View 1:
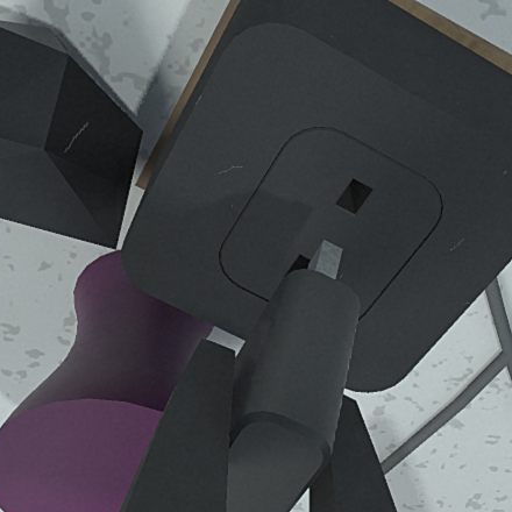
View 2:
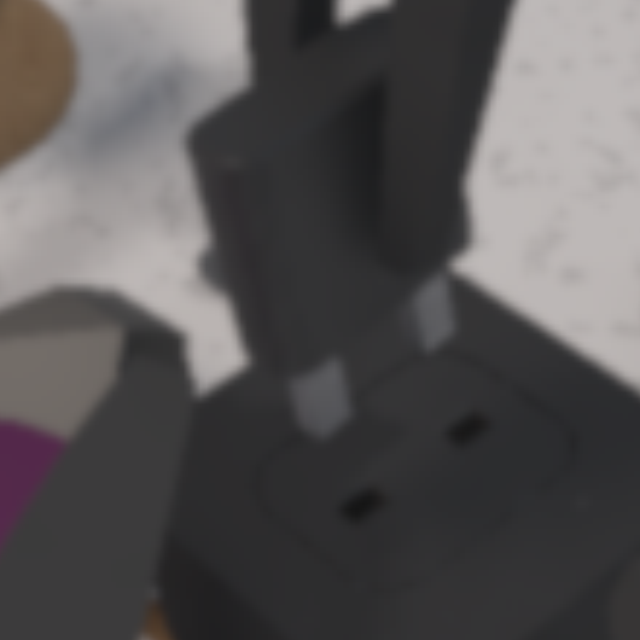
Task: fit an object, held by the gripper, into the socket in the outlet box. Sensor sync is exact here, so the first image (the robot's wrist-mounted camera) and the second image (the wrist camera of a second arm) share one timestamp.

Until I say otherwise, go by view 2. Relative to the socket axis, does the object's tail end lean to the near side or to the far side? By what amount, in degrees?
2 degrees to the far side
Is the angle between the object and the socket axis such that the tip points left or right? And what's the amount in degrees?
4 degrees right
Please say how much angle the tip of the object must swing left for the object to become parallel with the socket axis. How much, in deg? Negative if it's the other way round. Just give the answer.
4
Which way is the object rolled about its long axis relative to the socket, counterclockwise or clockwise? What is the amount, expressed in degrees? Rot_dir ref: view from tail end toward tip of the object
4 degrees counterclockwise
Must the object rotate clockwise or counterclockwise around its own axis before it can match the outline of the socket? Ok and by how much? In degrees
4 degrees clockwise
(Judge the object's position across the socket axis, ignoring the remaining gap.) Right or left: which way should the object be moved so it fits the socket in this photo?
right
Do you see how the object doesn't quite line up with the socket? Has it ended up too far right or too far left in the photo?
It's ended up too far left.
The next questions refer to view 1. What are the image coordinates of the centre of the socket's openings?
(326, 235)
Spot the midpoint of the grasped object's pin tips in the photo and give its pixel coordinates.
(301, 293)
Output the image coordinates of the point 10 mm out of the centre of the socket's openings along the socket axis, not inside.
(323, 263)
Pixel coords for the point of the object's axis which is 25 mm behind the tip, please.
(277, 377)
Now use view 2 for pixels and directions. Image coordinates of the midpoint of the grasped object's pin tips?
(379, 380)
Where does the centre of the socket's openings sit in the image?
(415, 463)
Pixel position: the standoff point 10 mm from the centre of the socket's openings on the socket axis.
(411, 418)
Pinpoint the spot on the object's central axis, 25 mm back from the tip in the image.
(351, 249)
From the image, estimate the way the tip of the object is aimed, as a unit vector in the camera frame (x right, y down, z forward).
[0.14, 0.71, 0.69]
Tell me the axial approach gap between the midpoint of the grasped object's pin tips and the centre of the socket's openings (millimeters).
18.7
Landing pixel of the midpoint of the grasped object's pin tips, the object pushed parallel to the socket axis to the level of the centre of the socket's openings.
(389, 466)
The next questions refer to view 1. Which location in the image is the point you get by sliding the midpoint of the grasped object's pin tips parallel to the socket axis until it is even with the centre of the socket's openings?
(309, 240)
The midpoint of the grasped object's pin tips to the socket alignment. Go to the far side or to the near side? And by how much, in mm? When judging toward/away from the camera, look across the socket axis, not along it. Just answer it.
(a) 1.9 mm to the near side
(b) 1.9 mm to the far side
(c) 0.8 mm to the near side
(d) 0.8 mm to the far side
a
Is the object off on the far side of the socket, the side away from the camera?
Yes
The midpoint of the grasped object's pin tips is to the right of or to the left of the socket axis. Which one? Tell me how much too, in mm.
3.5 mm left
